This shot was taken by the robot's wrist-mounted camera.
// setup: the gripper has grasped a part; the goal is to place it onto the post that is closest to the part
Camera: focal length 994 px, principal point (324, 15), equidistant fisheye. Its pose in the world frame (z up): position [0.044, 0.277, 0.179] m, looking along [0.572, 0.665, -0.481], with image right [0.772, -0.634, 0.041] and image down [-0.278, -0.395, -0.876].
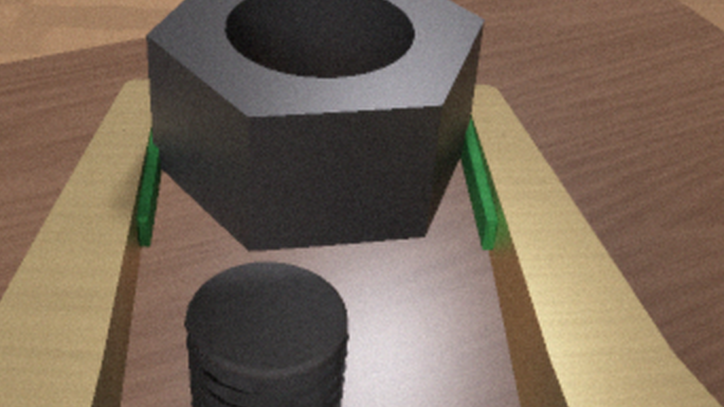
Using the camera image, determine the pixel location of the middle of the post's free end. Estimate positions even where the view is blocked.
(267, 312)
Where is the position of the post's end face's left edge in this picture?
(191, 309)
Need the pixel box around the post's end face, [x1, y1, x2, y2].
[191, 261, 343, 369]
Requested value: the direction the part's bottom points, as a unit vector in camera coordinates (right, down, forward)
[-0.04, 0.88, 0.48]
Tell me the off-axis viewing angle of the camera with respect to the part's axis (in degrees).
53.2
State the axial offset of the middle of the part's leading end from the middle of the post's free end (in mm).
20
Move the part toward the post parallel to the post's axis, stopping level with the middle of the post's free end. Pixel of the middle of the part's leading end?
(309, 262)
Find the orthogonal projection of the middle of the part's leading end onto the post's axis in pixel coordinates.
(268, 203)
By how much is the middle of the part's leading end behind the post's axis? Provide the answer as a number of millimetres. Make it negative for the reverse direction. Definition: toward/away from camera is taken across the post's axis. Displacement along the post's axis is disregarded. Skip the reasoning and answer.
11
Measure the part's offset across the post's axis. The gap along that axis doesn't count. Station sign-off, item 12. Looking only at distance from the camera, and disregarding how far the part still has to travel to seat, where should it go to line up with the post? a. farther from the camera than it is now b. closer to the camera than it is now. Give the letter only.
b
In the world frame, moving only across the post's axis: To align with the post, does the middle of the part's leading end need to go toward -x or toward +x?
-x
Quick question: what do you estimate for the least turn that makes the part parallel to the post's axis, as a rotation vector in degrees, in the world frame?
[0, 0, 0]
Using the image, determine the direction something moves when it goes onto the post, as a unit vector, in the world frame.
[0.00, 0.00, -1.00]
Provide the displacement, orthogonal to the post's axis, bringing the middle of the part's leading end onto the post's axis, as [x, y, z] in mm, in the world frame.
[-11.5, -4.8, 0.0]
